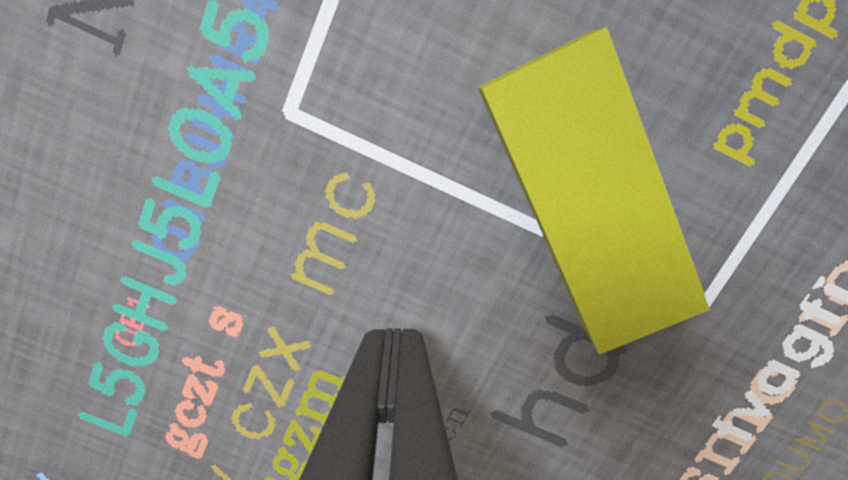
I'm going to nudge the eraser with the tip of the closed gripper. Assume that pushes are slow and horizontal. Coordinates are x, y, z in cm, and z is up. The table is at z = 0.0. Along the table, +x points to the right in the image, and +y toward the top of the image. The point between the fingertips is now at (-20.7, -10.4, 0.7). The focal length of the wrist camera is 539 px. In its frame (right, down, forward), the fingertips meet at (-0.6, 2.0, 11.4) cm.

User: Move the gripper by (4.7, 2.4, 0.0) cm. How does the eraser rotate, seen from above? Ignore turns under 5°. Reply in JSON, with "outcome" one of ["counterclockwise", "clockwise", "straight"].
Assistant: {"outcome": "counterclockwise"}
